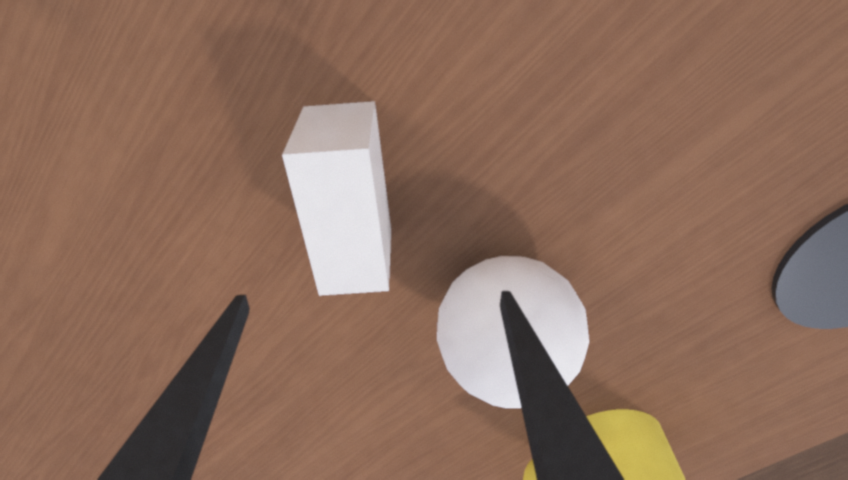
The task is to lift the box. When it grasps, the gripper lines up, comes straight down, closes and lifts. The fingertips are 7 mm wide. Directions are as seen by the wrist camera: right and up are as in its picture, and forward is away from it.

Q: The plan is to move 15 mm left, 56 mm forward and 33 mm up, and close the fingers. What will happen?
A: It's held firmly, and lifts cleanly.

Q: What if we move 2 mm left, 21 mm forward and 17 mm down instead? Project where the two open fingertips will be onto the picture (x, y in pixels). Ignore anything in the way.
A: [264, 344] and [483, 340]

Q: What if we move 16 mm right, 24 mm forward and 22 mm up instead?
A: [320, 225] and [535, 223]

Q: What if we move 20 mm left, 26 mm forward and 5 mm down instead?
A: [217, 305] and [432, 302]

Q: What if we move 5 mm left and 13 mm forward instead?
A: [247, 296] and [478, 293]
